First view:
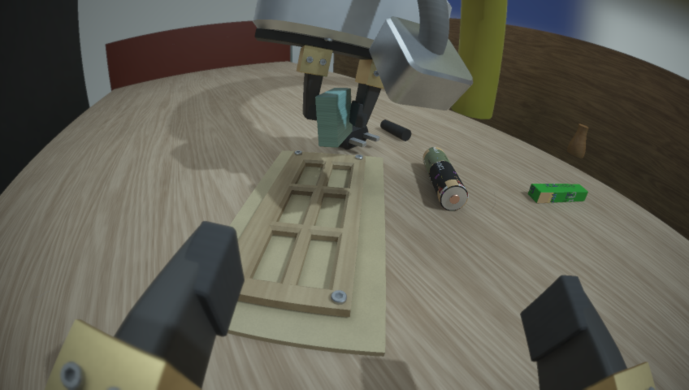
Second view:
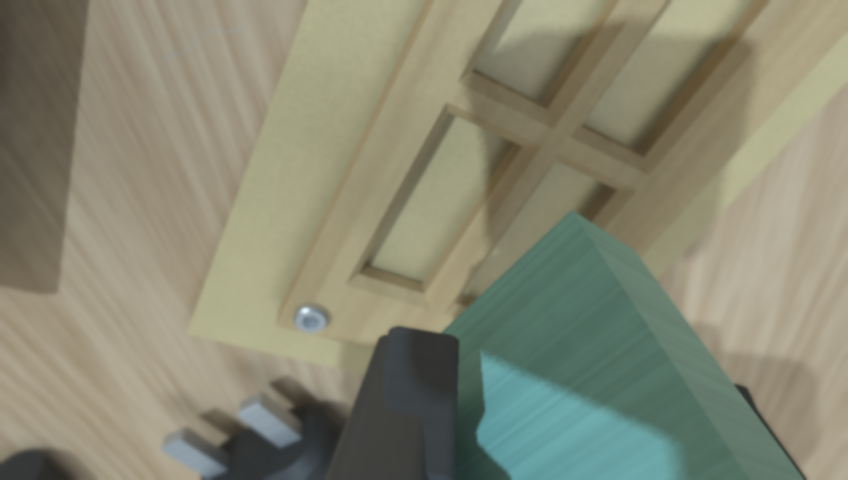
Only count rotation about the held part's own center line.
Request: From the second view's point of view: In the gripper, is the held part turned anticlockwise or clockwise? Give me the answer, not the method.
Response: Clockwise
